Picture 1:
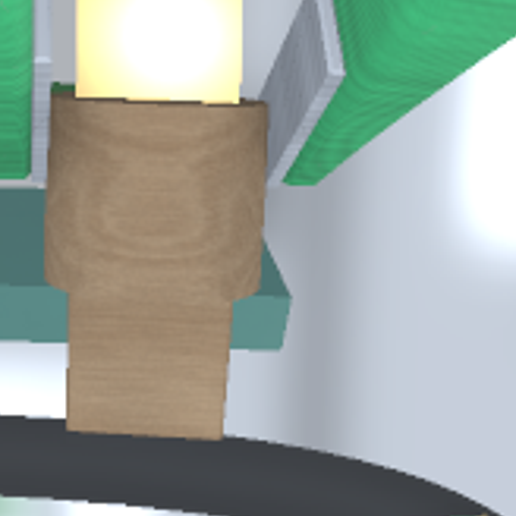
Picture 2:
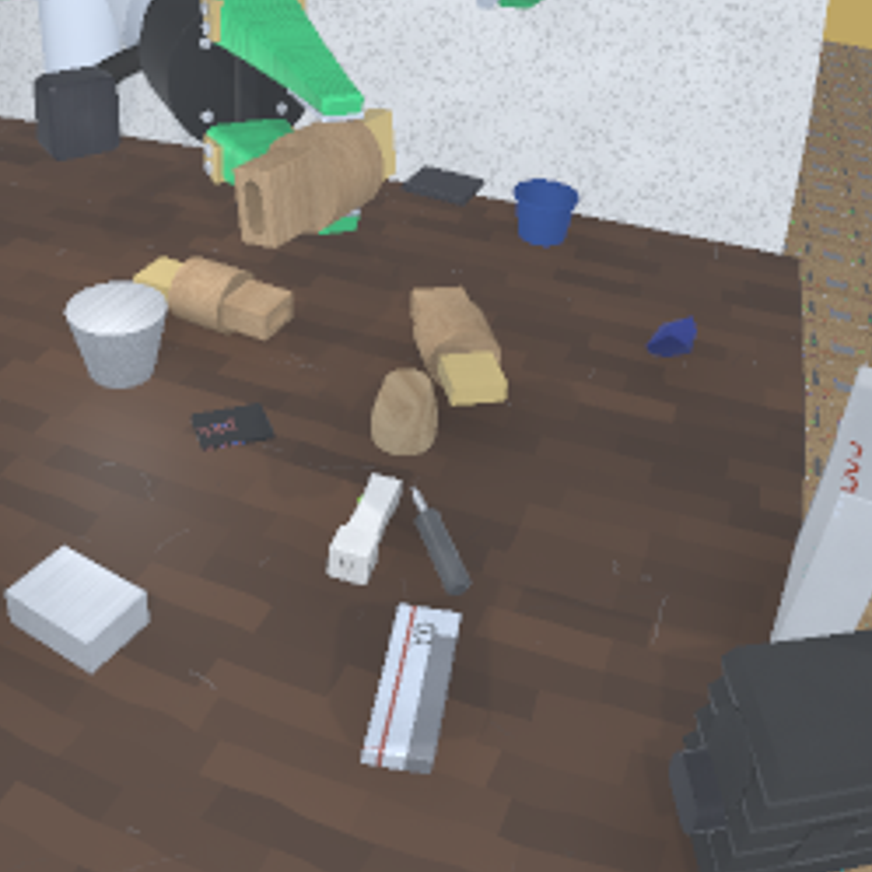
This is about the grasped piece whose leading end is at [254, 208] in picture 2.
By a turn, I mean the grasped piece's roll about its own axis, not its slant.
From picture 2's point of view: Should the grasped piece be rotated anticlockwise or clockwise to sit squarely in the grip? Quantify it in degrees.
8.7° clockwise

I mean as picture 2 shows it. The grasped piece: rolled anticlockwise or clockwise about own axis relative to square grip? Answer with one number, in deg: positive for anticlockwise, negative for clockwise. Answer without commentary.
8.7

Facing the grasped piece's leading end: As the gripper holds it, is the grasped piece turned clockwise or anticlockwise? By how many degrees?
8.7° anticlockwise

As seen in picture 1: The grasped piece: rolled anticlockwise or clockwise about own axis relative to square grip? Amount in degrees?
8.7° clockwise

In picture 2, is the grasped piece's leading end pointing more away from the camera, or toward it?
toward
